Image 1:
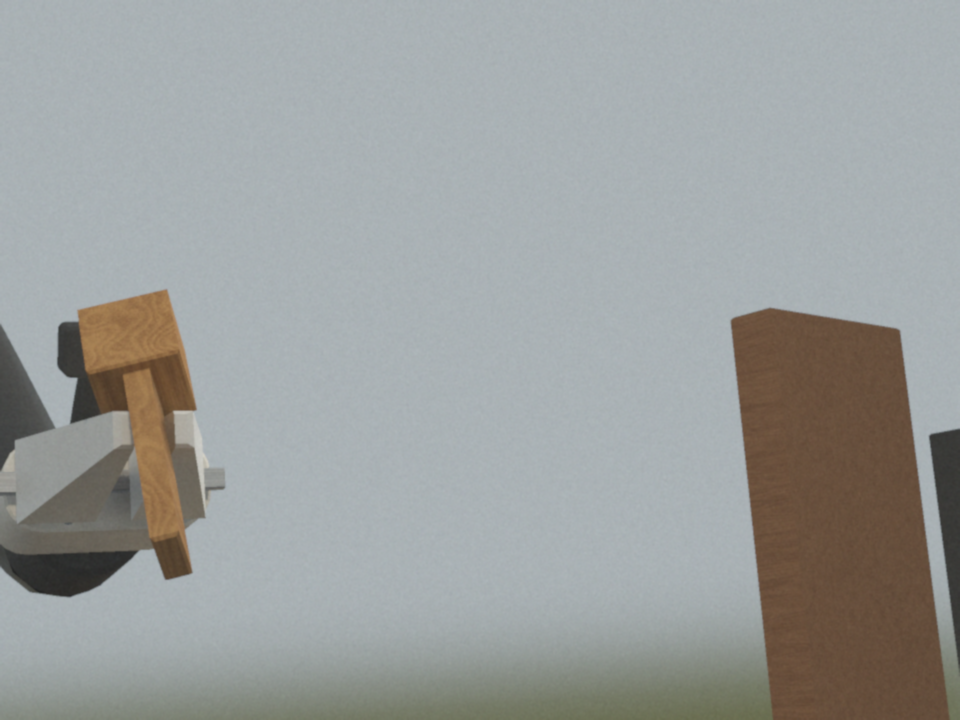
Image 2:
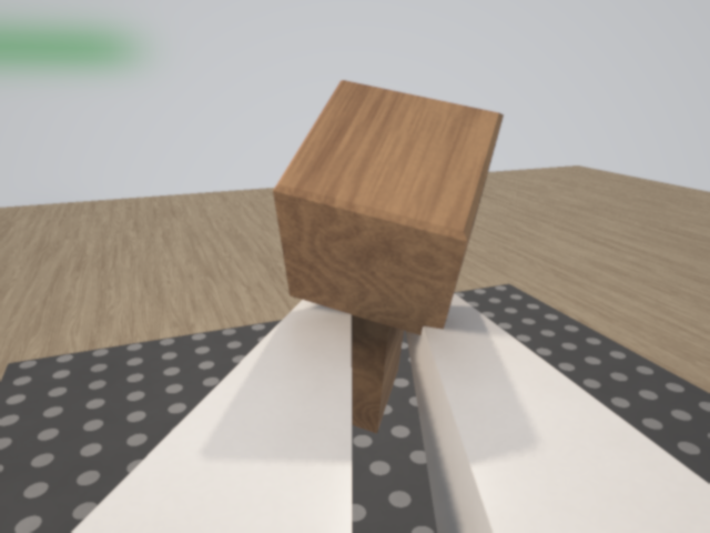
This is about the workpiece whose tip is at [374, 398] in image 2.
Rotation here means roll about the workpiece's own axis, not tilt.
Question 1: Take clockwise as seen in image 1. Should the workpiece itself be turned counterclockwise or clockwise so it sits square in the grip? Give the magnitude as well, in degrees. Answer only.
19.5 degrees clockwise

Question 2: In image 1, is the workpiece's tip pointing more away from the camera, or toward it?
toward
